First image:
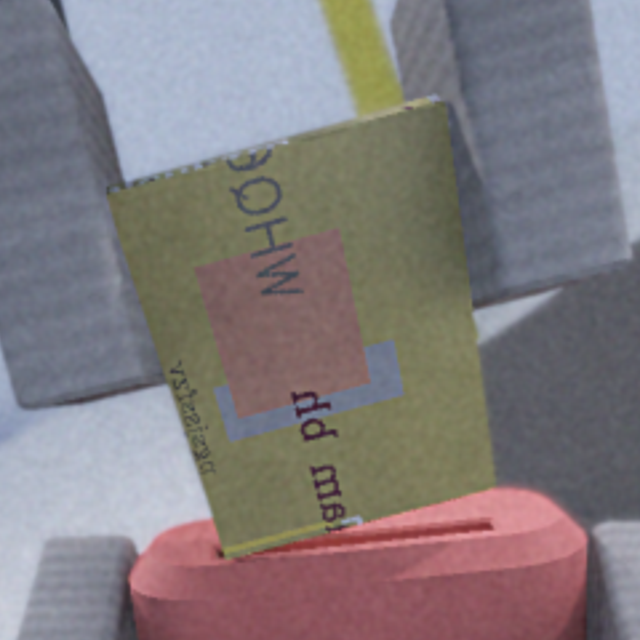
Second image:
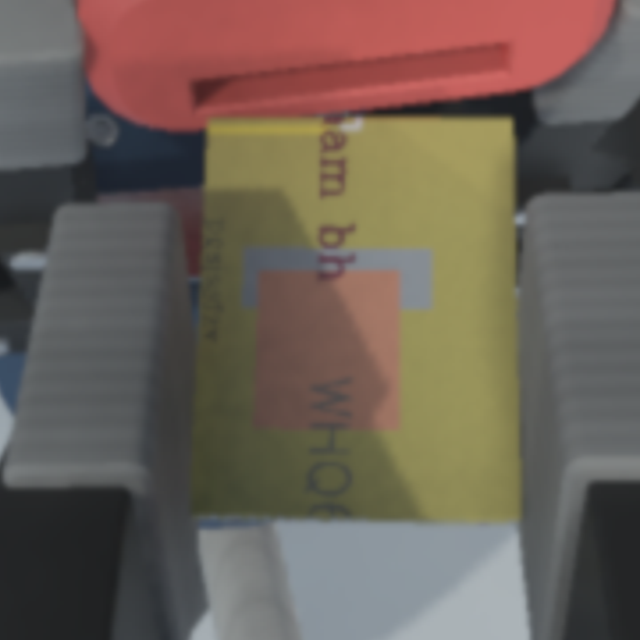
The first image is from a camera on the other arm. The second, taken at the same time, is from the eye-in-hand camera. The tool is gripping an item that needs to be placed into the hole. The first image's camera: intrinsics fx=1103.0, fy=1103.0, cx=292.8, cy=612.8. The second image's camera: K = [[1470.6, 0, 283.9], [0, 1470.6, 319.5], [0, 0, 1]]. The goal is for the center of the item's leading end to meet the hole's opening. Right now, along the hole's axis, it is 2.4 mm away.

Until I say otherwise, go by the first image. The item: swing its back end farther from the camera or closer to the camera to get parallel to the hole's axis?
Farther
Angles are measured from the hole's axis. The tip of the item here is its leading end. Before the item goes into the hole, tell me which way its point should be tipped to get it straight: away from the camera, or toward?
Toward
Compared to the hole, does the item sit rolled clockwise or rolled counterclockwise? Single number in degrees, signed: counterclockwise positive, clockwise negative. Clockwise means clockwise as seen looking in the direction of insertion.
1.3
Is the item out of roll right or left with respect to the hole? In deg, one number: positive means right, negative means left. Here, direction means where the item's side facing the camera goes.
1.3
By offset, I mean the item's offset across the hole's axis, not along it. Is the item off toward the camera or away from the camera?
toward the camera
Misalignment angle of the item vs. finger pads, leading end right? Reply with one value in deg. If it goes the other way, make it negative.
1.8
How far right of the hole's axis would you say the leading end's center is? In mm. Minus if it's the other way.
0
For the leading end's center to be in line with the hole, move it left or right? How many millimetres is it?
0 mm
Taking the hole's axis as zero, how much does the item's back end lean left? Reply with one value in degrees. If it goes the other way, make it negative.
7.5
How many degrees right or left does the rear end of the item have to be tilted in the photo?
7.5° right.
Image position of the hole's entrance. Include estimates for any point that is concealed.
[355, 537]
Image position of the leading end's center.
[359, 519]
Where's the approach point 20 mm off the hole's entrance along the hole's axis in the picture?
[338, 308]
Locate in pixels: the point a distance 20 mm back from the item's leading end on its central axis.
[309, 305]
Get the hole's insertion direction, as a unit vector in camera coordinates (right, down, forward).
[0.09, 0.93, 0.37]
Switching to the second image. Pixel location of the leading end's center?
[359, 122]
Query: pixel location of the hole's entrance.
[352, 78]
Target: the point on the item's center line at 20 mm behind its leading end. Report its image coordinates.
[356, 362]
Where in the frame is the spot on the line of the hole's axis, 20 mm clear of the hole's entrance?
[393, 277]
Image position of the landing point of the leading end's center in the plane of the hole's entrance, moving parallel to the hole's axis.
[355, 100]
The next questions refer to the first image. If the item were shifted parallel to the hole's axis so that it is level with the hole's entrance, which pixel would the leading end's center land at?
[361, 546]
